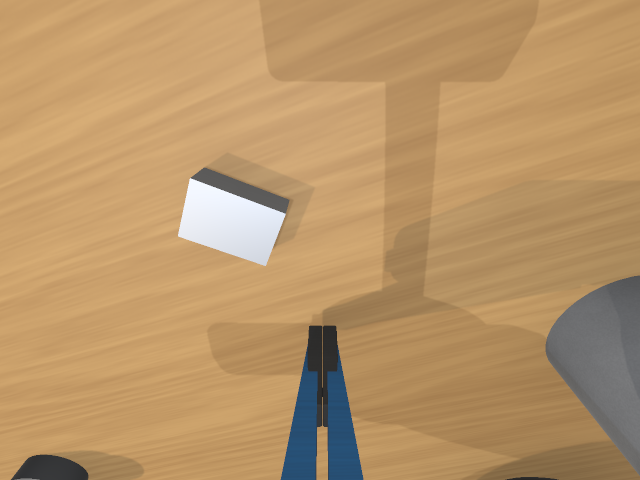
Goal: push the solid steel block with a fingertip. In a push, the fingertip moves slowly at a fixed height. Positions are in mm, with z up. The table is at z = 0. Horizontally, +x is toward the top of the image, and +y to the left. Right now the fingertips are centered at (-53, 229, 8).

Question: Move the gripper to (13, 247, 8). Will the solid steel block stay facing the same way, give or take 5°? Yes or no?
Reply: No

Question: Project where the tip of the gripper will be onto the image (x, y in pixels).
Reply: (275, 212)

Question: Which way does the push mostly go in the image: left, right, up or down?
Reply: up

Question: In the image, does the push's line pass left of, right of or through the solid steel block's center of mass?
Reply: Right of it
